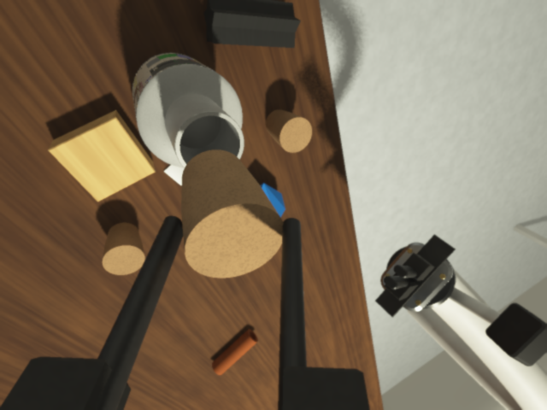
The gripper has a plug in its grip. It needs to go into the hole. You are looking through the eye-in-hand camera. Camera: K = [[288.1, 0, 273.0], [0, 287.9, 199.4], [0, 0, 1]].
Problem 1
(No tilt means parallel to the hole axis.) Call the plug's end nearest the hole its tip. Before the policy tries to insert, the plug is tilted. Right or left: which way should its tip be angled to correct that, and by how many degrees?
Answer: Left, 4.4 degrees

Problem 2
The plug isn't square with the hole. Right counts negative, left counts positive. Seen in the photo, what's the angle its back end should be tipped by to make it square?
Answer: -4.4°

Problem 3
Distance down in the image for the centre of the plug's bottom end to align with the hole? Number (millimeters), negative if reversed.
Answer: -0.8

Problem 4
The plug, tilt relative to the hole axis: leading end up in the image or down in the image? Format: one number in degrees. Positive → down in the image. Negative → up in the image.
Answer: -6.2

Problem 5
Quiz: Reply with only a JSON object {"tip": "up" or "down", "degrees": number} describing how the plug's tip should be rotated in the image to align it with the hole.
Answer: {"tip": "down", "degrees": 6.2}
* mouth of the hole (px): [211, 146]
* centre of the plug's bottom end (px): [214, 178]
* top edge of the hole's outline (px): [207, 116]
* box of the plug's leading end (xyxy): [181, 149, 244, 203]
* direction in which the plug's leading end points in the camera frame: [-0.34, -0.59, 0.73]
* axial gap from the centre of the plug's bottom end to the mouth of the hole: 35.1 mm
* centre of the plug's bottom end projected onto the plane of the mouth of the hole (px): [197, 149]
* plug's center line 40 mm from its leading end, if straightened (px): [244, 228]
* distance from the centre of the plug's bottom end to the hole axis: 7.4 mm
